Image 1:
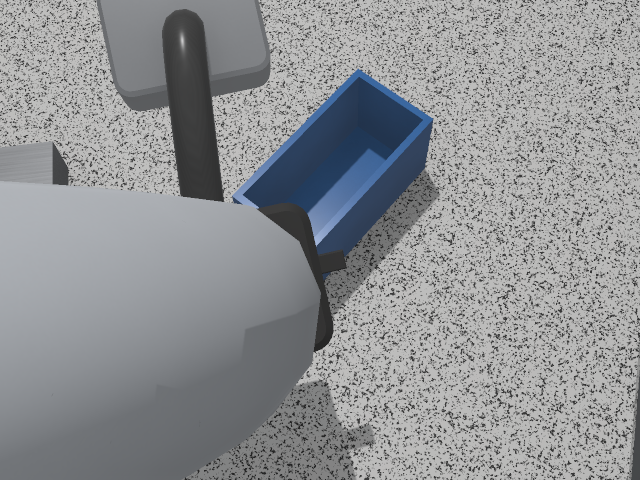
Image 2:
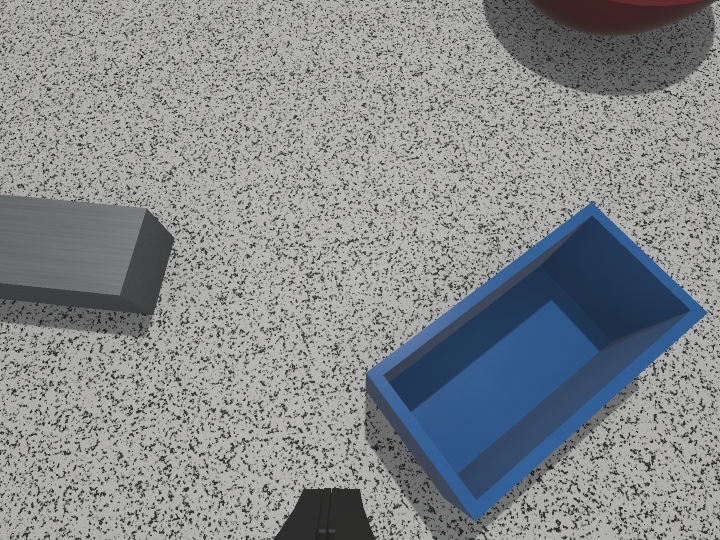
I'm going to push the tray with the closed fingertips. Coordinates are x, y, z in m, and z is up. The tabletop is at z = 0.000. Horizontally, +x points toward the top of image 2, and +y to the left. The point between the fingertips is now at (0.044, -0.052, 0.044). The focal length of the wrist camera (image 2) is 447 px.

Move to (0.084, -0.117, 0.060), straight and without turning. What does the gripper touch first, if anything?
The tray

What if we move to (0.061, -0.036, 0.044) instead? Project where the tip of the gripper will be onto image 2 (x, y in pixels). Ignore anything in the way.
(285, 447)

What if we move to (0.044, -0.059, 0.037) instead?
(354, 499)

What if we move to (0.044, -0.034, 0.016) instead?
(291, 492)

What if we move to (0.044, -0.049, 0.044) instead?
(323, 502)

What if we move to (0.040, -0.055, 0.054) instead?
(340, 523)

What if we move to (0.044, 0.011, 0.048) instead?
(131, 504)
